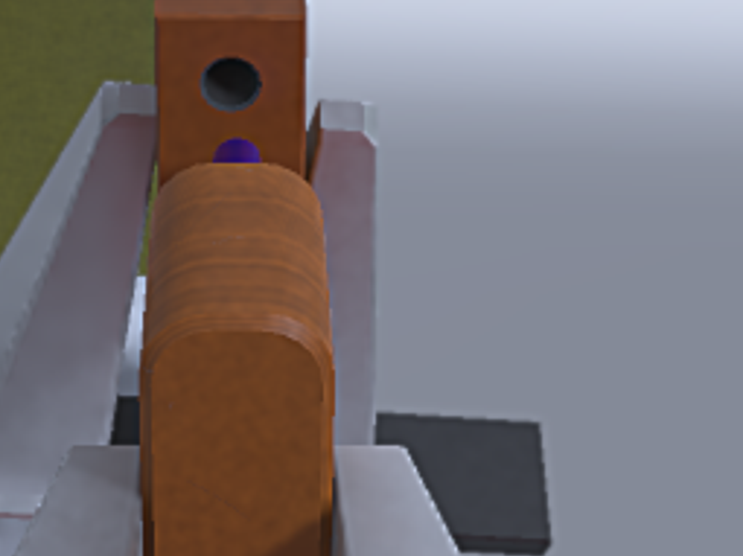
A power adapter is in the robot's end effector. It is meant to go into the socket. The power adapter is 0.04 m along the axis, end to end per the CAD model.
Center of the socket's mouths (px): (230, 172)
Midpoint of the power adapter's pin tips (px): (236, 244)
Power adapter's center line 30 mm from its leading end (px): (236, 438)
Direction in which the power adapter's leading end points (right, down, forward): [0.01, -0.40, 0.92]
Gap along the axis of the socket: 5.1 mm
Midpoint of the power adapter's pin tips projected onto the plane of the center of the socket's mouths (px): (237, 216)

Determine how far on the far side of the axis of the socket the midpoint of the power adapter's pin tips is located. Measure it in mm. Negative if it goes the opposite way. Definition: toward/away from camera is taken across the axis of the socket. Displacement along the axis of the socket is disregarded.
5.0

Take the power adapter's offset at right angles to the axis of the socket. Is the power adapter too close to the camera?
No.
